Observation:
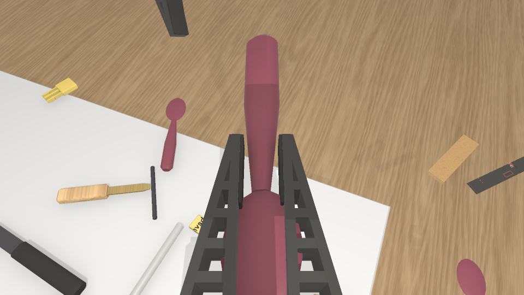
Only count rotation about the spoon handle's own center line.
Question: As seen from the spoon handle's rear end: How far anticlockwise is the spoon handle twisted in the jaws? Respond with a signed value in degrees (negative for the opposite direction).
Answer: 14

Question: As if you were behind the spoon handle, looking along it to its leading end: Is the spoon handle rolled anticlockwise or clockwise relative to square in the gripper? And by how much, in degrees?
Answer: 14° anticlockwise

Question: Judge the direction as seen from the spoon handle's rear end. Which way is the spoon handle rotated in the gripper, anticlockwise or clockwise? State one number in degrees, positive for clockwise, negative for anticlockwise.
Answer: -14
